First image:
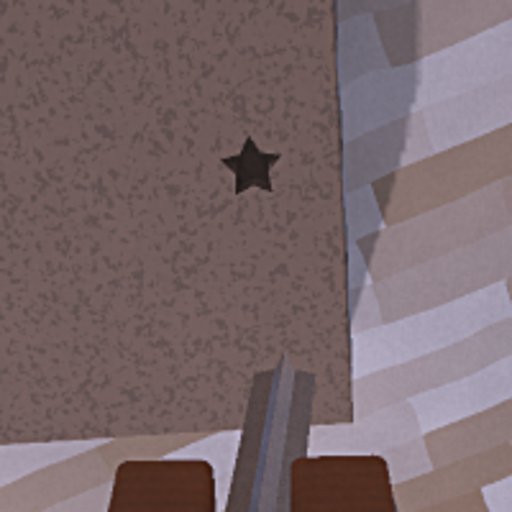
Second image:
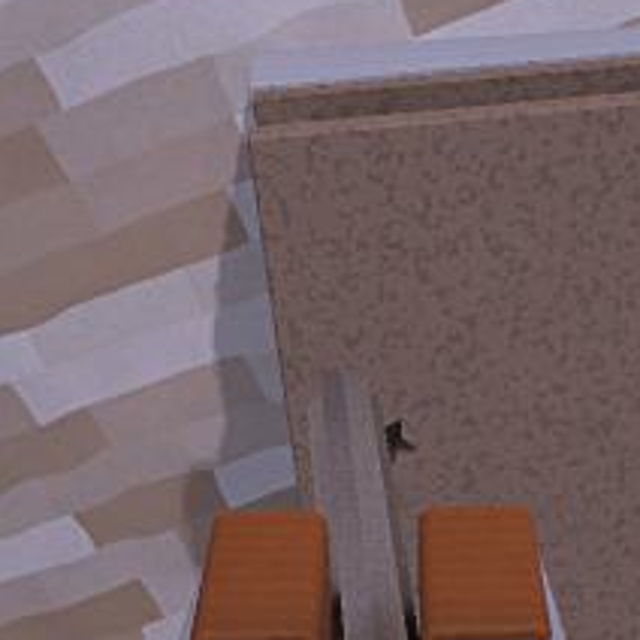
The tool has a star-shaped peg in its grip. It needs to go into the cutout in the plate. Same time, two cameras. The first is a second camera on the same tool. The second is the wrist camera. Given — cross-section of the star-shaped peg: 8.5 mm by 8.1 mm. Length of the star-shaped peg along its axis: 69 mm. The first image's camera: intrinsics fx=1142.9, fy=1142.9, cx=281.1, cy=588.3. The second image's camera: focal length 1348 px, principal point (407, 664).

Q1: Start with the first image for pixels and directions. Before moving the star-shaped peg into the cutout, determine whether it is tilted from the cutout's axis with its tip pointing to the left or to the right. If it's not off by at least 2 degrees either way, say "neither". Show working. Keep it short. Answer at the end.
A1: Tip at (285, 380)
30 mm back along its center line: (268, 488)
If it were straight, that would be at (282, 493)
The difference has a component of 14.3 px to the left
At about 8.49 px/mm, that's 14.3 / 8.49 = 1.7 mm
Its back end leans asin(1.7 / 30) = 3° that way, so its tip points to the right
So: Right
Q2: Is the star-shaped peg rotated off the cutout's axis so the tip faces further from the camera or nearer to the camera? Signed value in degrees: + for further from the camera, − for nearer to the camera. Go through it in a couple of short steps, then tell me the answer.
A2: If it were straight, the star-shaped peg would be seen about 26° from end-on
It's seen about 25° from end-on
Its back end leans 26 - 25 = 1° nearer to the camera, so its tip points further from the camera
So: 1
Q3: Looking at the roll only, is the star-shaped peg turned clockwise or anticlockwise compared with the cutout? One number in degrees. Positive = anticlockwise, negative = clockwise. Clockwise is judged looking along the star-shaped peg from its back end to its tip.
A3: -3
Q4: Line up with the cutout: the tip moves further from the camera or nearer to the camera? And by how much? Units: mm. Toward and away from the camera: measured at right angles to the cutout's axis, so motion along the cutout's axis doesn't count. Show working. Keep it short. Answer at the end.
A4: The first image: tip at (285, 380), cutout at (251, 167)
The second image: tip at (343, 390), cutout at (384, 444)
Let g be the gap along the axis, d the offset away from the first image's camera, and s the offset to the right in the first image
s ≈ 6.9 mm
In the first image it looks 26.9 mm out along the axis: 0.28 g + 0.96 d - 0.07 s = 26.9
In the second image it looks -6.3 mm out along the axis: 0.47 g - 0.88 d - 0.1 s = -6.3
Solving: g = 26.8 mm, d = 20.7 mm
So: Nearer, 20.7 mm
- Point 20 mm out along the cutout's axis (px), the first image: (246, 211)
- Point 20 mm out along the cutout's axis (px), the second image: (388, 517)
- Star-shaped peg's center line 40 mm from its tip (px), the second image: (367, 589)
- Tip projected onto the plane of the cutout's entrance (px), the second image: (342, 300)
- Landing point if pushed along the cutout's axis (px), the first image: (287, 305)
